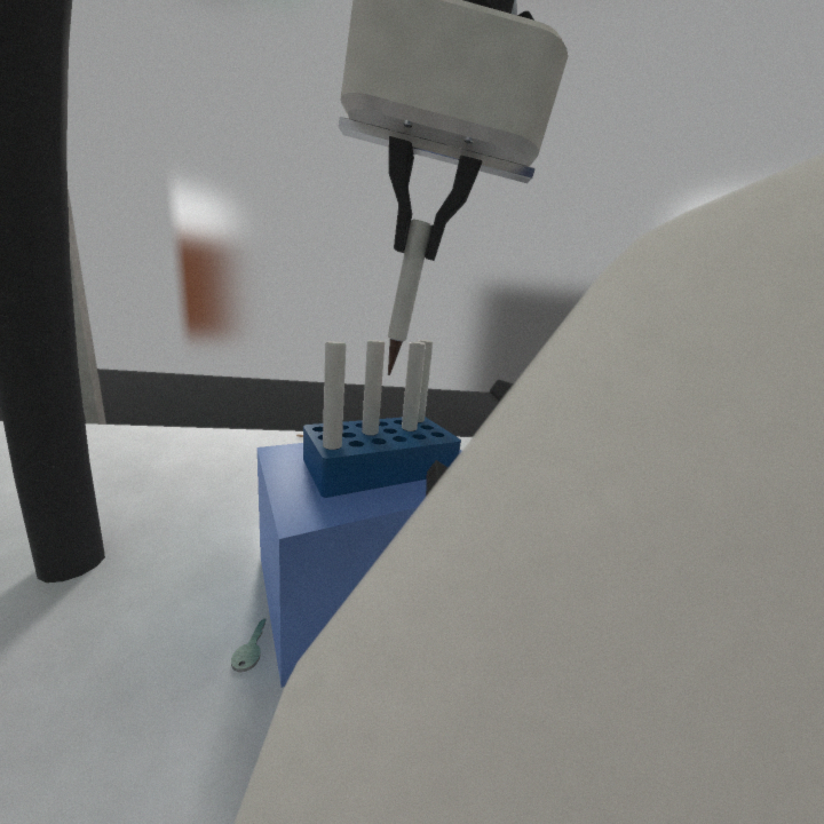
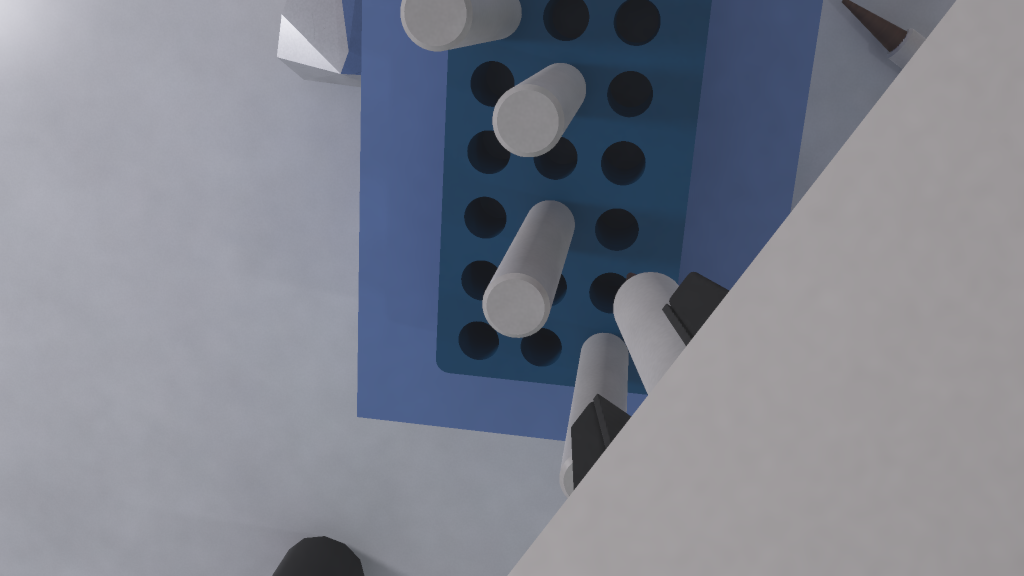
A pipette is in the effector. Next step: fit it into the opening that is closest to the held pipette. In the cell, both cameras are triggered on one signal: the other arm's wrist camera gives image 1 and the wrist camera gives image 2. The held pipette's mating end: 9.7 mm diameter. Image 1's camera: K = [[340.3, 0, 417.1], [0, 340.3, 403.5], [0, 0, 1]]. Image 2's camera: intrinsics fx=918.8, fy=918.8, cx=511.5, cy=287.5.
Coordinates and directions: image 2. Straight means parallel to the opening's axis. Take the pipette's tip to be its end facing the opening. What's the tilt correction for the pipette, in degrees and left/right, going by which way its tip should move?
8° right
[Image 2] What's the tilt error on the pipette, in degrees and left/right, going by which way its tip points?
8° left
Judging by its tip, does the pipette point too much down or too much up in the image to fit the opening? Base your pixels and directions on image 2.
down
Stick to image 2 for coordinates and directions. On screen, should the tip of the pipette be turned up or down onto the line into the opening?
up
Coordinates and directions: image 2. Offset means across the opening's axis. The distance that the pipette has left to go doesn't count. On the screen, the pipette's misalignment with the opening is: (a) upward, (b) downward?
(a) upward
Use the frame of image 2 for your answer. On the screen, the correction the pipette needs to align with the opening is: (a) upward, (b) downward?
(b) downward
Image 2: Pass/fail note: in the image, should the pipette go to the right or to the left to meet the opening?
To the left
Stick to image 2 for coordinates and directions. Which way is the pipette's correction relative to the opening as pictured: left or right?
Left
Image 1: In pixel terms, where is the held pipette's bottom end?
(388, 375)
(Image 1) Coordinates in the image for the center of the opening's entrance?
(378, 441)
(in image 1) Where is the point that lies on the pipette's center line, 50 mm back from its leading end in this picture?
(403, 306)
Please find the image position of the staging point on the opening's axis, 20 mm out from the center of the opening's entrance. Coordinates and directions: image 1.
(380, 417)
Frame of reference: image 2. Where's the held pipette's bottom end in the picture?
(630, 276)
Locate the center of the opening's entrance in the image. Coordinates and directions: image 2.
(616, 229)
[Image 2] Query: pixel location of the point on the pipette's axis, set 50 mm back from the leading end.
(668, 338)
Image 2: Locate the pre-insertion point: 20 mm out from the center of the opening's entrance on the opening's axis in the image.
(614, 247)
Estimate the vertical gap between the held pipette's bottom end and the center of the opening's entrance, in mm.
54.0 mm
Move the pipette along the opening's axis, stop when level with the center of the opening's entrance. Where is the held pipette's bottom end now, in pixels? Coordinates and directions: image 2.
(632, 222)
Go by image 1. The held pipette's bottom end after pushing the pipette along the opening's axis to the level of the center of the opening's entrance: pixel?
(383, 443)
